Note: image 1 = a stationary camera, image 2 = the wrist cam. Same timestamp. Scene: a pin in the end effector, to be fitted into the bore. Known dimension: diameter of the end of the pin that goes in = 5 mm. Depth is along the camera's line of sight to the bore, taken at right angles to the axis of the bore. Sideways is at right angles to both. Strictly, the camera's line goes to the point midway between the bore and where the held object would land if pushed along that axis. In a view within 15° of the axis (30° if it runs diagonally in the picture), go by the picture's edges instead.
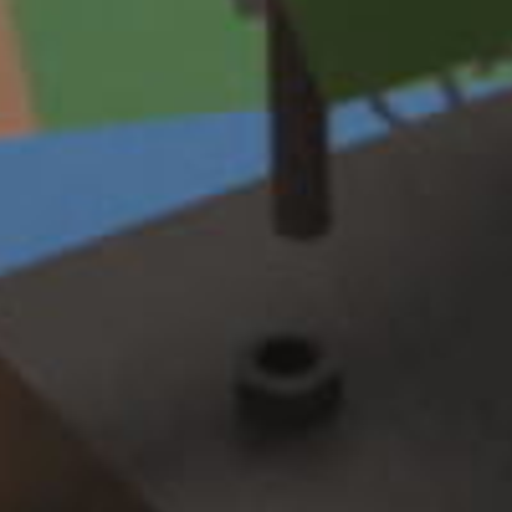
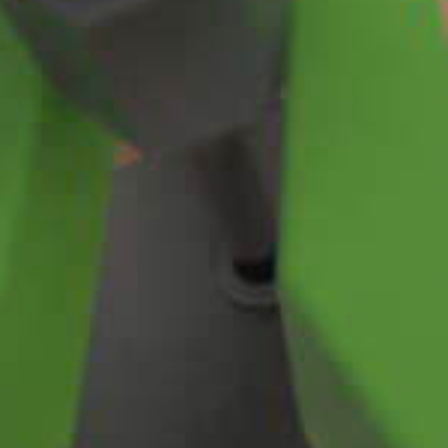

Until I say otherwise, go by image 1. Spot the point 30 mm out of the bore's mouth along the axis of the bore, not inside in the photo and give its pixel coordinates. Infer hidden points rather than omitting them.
(279, 62)

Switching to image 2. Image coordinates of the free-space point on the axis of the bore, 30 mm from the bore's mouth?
(213, 147)

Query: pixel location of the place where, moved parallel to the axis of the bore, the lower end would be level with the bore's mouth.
(267, 274)

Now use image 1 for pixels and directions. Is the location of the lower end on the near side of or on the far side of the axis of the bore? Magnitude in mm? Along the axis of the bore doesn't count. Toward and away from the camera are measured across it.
Far side, 1.1 mm

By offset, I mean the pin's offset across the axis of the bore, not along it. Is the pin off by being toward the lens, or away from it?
Away from the lens, 1.1 mm.

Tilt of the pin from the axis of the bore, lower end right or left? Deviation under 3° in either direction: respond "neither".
neither

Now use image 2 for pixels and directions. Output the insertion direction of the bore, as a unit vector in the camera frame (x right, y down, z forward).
[0.06, 0.47, 0.88]

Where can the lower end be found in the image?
(251, 233)

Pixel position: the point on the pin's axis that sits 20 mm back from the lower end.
(219, 152)

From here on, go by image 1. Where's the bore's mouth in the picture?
(287, 357)

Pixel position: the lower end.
(301, 223)

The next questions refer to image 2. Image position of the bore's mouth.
(258, 258)

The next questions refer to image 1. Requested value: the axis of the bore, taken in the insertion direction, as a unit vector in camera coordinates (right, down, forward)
[-0.01, 0.82, 0.57]

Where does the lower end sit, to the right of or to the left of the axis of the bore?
Right

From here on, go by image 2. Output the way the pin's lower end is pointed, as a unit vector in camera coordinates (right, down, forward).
[0.06, 0.47, 0.88]

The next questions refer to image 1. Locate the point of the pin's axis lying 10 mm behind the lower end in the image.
(298, 124)

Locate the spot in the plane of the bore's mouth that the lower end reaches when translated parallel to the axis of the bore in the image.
(304, 348)

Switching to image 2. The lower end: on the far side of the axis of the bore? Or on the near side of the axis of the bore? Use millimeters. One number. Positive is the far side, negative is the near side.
-1.8

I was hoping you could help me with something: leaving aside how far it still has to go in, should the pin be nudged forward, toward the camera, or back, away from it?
back
